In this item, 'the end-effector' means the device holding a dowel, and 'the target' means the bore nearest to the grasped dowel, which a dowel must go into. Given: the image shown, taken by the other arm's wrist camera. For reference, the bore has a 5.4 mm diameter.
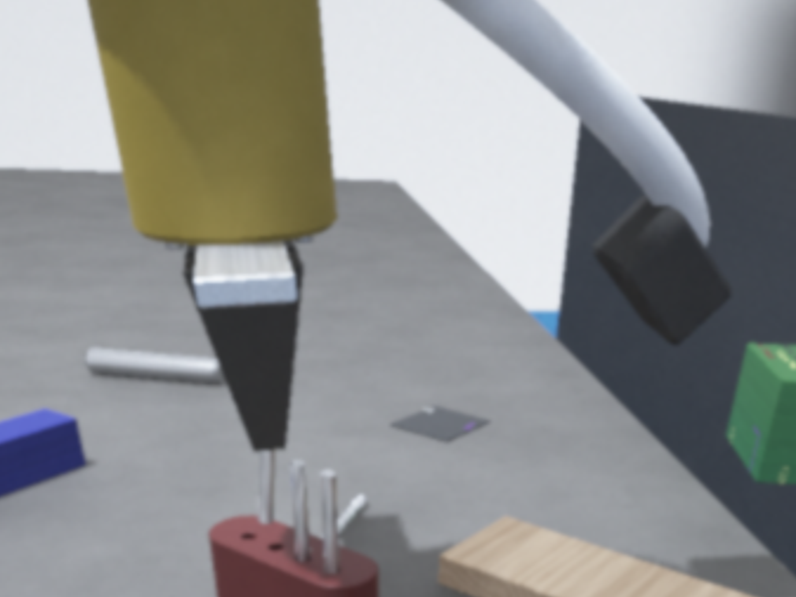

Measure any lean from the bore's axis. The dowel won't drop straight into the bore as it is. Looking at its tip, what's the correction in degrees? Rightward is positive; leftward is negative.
+6°
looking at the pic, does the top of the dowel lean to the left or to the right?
right
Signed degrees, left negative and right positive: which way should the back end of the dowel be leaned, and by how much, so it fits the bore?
-6°
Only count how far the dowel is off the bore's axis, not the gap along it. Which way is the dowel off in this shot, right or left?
It's off to the left.
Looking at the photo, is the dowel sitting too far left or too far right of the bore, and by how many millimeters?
Too far left, 3 mm
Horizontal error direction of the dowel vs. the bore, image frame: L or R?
L
